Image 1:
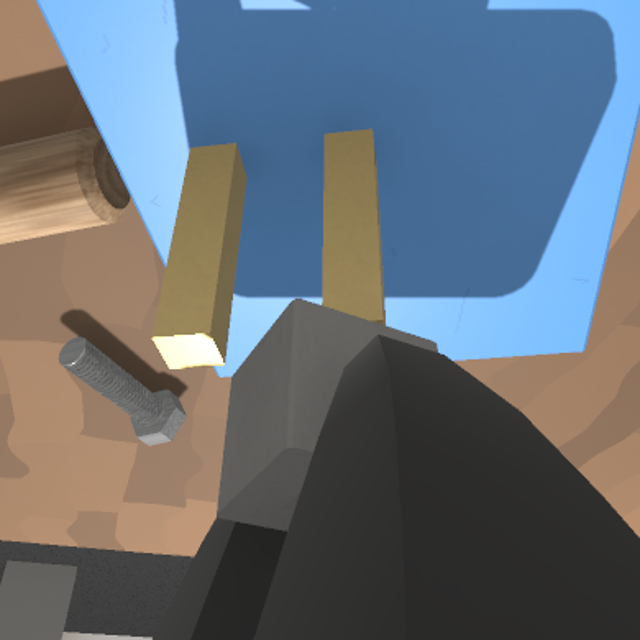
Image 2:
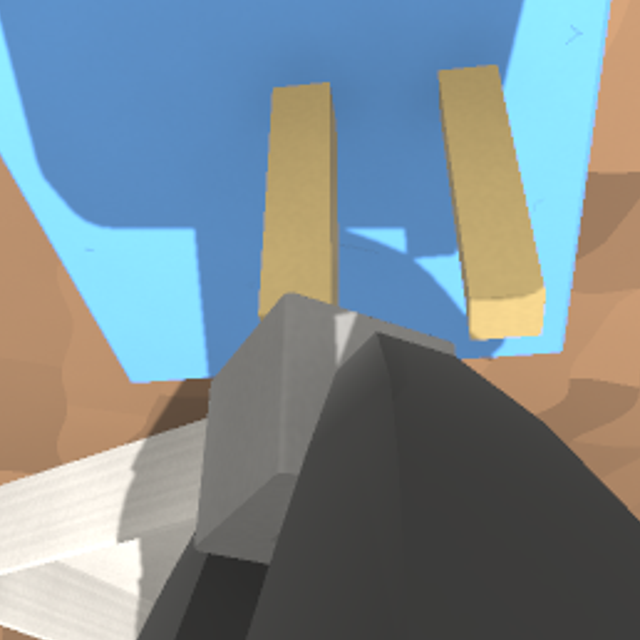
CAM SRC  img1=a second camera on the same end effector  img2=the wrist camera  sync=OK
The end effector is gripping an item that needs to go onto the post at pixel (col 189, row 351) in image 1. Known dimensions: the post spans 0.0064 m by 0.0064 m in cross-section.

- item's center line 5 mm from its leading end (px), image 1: (331, 402)
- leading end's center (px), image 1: (331, 359)
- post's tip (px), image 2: (506, 317)
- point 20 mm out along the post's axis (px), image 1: (159, 537)
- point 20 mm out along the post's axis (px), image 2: (546, 545)
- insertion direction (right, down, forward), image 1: [0.00, -0.75, 0.66]
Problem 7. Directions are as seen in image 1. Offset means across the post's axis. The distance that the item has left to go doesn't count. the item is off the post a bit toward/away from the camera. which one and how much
toward, 4.7 mm
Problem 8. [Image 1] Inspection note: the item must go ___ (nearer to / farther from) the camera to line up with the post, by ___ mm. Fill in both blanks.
Farther from, 4.7 mm
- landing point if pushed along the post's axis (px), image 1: (331, 337)
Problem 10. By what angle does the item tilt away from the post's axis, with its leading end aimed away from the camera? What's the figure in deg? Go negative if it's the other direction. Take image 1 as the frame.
0.7
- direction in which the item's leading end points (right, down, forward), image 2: [0.00, -0.76, 0.65]
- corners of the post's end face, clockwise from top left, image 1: (151, 337), (210, 333), (225, 365), (169, 369)
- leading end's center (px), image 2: (329, 362)
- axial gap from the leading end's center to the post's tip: 2.8 mm
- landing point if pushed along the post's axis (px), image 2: (328, 335)
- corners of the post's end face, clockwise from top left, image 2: (469, 298), (546, 292), (541, 335), (470, 340)
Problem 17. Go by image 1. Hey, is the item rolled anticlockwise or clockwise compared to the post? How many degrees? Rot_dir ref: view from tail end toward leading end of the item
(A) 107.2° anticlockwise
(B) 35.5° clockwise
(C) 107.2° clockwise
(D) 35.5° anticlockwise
B
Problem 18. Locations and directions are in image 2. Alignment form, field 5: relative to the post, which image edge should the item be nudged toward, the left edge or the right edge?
Right edge
